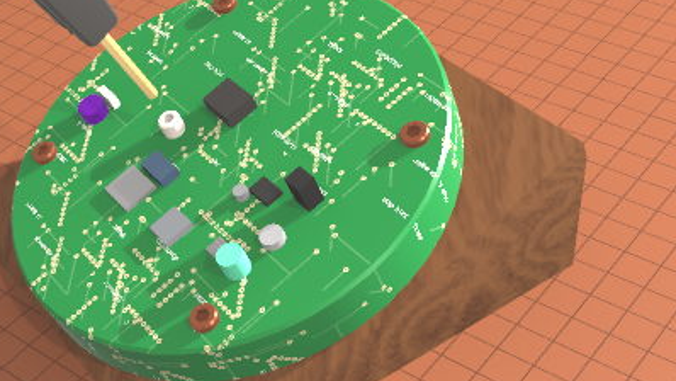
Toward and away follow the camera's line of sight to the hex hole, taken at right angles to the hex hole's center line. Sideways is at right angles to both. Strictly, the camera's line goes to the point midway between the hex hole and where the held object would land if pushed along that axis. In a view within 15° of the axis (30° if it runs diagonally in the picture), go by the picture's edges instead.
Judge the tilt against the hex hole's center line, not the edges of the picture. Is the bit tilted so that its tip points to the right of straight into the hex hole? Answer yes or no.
yes
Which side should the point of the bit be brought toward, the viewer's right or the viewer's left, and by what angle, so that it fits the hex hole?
The viewer's left, 7°
